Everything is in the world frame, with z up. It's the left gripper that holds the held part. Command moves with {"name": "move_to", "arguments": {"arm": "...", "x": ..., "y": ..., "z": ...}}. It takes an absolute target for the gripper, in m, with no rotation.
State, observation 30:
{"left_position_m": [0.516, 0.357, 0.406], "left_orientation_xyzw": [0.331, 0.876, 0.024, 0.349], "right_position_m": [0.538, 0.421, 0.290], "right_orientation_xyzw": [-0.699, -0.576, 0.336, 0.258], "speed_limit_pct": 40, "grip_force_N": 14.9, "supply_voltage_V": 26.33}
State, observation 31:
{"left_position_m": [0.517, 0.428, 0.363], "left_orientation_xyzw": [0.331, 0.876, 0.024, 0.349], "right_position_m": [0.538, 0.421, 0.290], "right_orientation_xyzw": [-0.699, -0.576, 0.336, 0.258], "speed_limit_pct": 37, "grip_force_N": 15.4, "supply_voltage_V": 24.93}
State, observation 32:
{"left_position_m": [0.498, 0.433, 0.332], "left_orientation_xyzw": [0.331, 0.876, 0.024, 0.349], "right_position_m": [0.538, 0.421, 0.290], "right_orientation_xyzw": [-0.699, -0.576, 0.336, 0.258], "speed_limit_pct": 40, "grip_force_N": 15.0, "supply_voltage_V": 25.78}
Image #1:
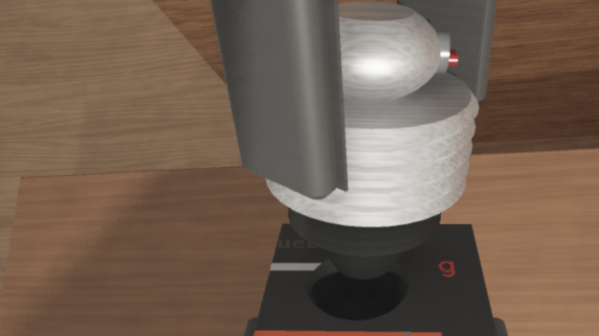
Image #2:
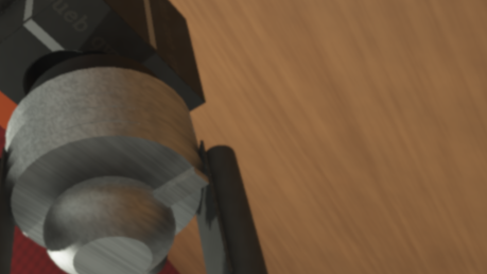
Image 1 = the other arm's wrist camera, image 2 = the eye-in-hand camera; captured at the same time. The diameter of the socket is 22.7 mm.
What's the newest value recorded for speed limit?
40%
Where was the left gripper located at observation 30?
[0.516, 0.357, 0.406]
